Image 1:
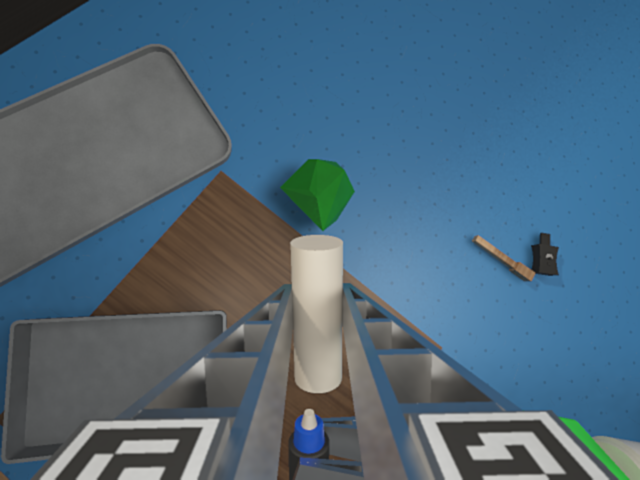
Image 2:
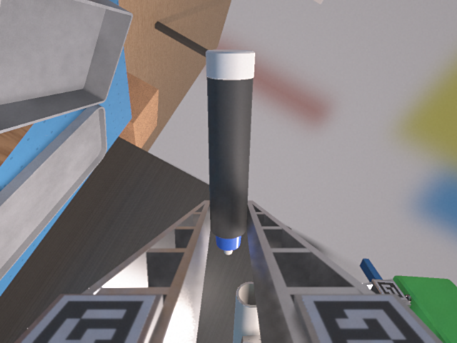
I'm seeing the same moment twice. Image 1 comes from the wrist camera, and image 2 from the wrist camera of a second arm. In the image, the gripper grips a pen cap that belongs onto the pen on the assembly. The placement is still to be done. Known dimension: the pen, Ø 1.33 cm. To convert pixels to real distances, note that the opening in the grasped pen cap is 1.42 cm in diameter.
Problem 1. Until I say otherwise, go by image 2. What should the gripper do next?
Shift the pen cap 13.3 mm left and 1.7 mm away from the camera. Then push it straight on.
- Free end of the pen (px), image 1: (309, 412)
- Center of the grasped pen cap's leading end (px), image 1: (318, 378)
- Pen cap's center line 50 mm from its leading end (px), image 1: (316, 248)
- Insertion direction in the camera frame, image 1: [-0.01, 0.95, 0.32]
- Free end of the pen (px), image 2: (228, 252)
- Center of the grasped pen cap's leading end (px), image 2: (251, 294)
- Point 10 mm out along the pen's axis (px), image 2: (227, 266)
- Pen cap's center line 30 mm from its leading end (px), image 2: (248, 329)
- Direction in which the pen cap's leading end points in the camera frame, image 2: [0.03, -0.89, -0.45]
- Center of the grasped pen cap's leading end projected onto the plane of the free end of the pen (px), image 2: (254, 255)
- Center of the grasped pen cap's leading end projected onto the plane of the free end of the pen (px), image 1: (317, 436)

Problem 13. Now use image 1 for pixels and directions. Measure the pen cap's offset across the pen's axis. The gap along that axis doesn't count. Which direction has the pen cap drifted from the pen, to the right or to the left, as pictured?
It has drifted to the right.
